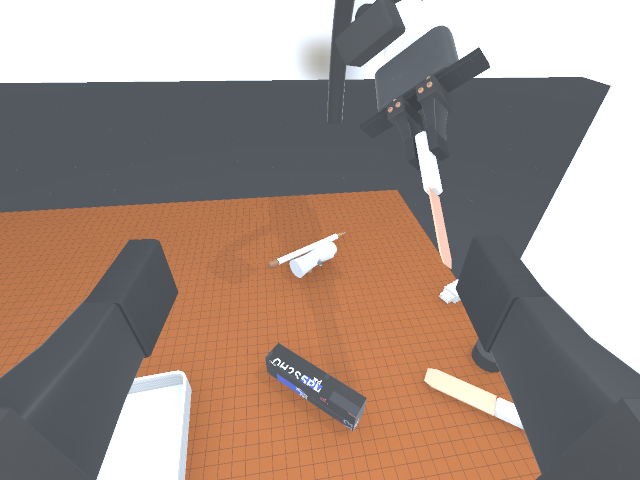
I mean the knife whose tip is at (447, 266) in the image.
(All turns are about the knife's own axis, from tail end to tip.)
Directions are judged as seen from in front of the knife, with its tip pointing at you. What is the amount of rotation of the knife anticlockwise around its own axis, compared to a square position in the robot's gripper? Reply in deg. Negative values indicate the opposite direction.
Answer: -6
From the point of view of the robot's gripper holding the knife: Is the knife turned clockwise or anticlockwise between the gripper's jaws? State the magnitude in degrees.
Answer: Anticlockwise, 6°
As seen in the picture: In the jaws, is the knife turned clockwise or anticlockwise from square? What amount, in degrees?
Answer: Clockwise, 6°
